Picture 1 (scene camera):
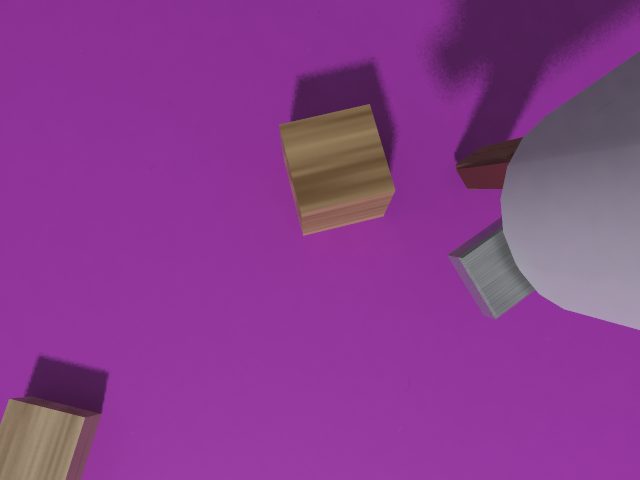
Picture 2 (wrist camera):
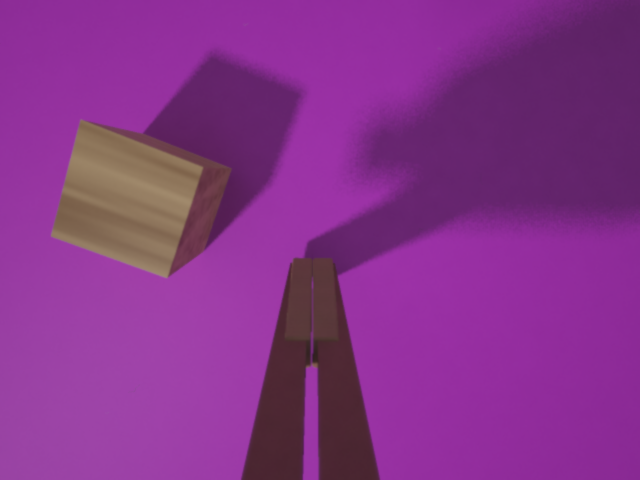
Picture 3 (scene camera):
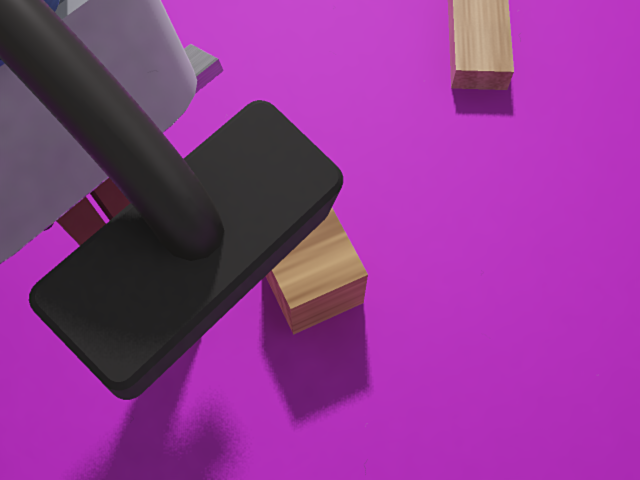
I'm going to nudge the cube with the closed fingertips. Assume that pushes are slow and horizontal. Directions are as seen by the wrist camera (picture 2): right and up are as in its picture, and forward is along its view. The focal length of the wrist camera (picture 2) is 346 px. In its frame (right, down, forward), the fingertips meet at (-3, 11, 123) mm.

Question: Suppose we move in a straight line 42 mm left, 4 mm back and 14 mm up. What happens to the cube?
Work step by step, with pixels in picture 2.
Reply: The push goes from (312, 270) to (189, 229).
In picture 2, it goes mostly left.
The center of mass is at (153, 197). Projected to the push's height, it's at (169, 195).
The push's line passes below the center of mass.
Pushing left, below the center of mass, turns it clockwise.
Answer: It slides, and turns clockwise by about 20° (seen from above).

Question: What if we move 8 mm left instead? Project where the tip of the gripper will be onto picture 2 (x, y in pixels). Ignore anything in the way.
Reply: (290, 270)
